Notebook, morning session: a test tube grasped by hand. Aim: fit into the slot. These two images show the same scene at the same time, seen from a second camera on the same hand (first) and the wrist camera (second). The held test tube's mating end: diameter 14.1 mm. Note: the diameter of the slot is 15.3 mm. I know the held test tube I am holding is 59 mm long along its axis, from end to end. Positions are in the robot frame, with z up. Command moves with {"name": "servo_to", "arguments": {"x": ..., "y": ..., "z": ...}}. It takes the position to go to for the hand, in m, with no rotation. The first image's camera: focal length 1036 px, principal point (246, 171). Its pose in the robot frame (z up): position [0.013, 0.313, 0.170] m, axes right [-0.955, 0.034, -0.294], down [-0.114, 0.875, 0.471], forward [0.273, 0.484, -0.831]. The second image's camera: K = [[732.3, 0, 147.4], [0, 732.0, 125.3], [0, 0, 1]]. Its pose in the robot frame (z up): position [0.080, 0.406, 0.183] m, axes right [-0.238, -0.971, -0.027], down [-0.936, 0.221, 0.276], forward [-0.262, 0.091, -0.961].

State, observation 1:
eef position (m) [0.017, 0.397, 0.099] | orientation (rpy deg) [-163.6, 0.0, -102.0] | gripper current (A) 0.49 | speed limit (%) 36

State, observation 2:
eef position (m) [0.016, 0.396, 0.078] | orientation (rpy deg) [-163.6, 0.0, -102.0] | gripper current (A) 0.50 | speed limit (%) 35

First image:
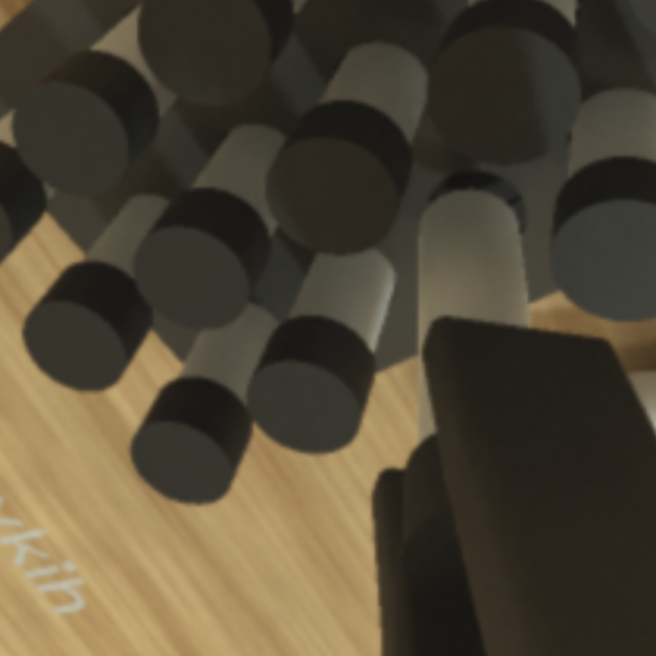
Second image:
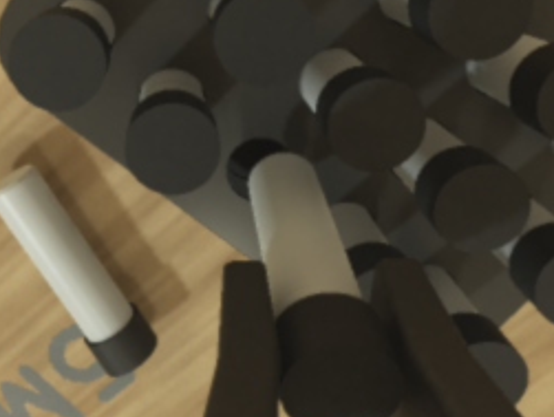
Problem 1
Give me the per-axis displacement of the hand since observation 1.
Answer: [-0.001, -0.001, -0.021]

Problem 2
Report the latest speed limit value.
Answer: 35%

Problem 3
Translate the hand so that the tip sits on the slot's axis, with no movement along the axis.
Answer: {"name": "servo_to", "arguments": {"x": 0.016, "y": 0.400, "z": 0.078}}

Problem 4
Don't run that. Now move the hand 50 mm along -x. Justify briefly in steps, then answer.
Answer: Now at [0.016, 0.396, 0.078]
Move by [-0.050, 0.000, 0.000]
x: 0.016 - 0.050 = -0.034
y: 0.396 + 0.000 = 0.396
z: 0.078 + 0.000 = 0.078
Final answer: {"name": "servo_to", "arguments": {"x": -0.034, "y": 0.396, "z": 0.078}}
